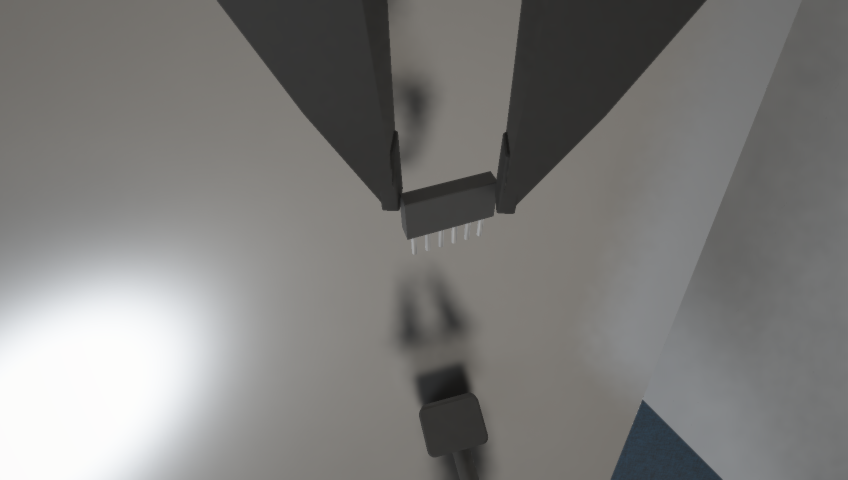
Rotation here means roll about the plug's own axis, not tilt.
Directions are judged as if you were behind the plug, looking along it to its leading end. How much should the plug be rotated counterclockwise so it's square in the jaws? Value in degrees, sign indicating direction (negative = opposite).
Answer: -22.4

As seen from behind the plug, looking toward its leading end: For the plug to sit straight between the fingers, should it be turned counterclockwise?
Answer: no

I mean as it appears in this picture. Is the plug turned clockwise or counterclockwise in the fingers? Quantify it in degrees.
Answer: counterclockwise, 22.4°
